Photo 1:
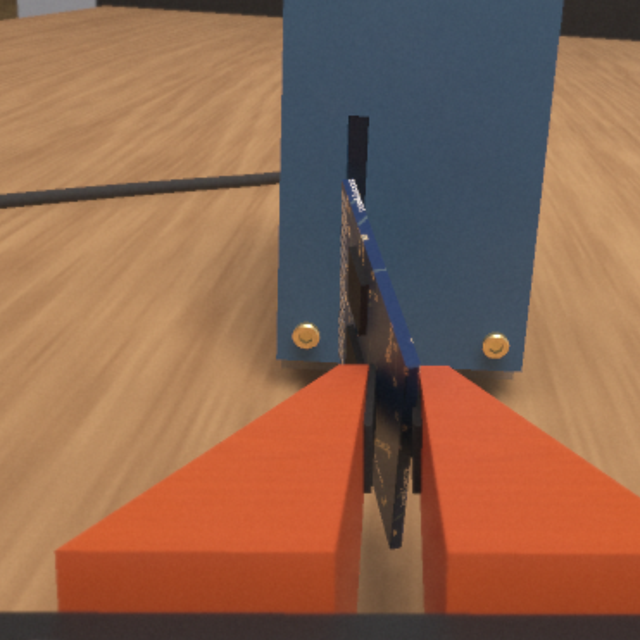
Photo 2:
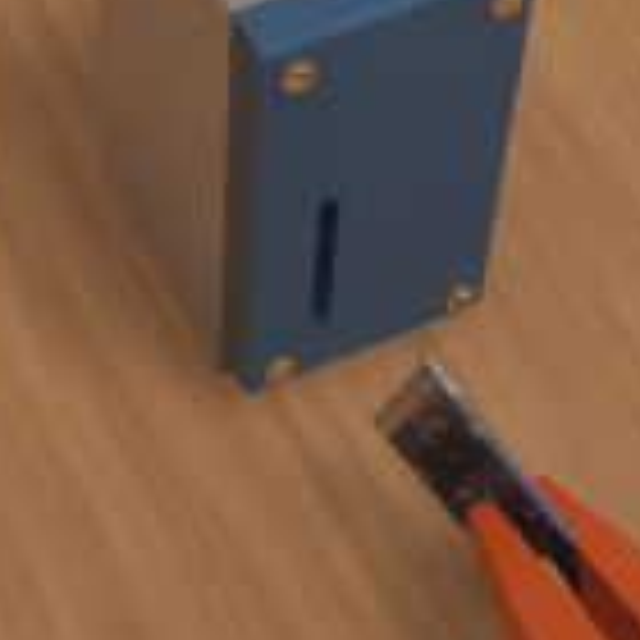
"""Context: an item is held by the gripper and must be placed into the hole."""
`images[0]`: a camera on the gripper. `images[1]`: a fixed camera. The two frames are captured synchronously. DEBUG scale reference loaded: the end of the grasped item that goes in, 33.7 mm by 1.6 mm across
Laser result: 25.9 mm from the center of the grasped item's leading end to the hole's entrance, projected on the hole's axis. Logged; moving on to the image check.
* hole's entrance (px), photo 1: (354, 215)
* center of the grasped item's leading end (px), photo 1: (345, 272)
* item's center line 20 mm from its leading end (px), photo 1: (375, 372)
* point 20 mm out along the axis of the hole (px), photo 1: (347, 253)
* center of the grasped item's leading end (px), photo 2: (399, 390)
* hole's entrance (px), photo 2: (324, 268)
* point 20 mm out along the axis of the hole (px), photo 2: (382, 359)
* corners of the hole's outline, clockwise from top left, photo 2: (320, 204), (340, 196), (328, 327), (309, 335)
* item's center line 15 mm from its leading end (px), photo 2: (459, 463)
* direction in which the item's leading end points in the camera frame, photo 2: [-0.64, -0.77, 0.09]
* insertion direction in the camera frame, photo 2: [-0.47, -0.74, 0.49]
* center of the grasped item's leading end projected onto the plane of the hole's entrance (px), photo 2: (324, 271)
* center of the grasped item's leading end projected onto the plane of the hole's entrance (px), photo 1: (354, 220)

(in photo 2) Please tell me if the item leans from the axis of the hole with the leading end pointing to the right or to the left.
left

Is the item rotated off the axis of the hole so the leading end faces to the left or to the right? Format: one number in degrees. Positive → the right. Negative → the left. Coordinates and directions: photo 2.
-7

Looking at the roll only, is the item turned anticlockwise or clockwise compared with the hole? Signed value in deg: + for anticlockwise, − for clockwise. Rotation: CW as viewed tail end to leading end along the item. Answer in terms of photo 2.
3

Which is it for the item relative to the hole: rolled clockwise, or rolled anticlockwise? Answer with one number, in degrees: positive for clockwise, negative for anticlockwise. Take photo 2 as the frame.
-3

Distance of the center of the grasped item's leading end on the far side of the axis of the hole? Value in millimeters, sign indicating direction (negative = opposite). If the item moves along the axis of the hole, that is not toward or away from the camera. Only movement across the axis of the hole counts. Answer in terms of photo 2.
0.9

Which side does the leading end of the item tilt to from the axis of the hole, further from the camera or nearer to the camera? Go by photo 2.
nearer

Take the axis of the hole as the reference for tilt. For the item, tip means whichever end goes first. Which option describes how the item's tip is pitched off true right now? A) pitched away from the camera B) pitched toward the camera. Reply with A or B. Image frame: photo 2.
B

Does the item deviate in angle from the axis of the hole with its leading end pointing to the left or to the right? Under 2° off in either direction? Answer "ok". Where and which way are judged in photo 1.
left

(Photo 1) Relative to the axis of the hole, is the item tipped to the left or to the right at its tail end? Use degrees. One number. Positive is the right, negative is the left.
17
